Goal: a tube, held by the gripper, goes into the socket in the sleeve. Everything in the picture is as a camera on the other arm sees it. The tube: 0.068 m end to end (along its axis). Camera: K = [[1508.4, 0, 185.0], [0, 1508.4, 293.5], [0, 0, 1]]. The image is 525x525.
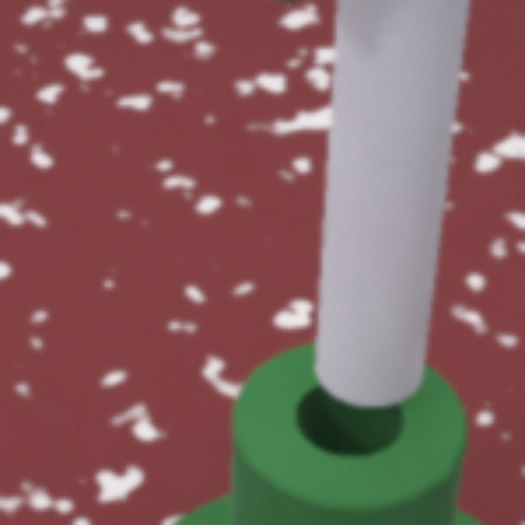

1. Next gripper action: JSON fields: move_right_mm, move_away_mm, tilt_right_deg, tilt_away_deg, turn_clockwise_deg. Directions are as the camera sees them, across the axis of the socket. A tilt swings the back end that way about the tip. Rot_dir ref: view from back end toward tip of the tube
{"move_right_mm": -1.5, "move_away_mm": -4.1, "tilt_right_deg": 0, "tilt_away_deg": 0, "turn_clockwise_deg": 0}
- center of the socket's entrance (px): (349, 417)
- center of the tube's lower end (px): (368, 368)
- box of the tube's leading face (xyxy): [316, 333, 422, 406]
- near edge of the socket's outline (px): (345, 457)
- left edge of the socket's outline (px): (295, 412)
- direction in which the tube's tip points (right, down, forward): [0.01, 0.75, 0.66]
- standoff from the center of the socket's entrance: 0.33 cm
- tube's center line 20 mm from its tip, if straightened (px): (382, 217)
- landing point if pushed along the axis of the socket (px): (366, 391)
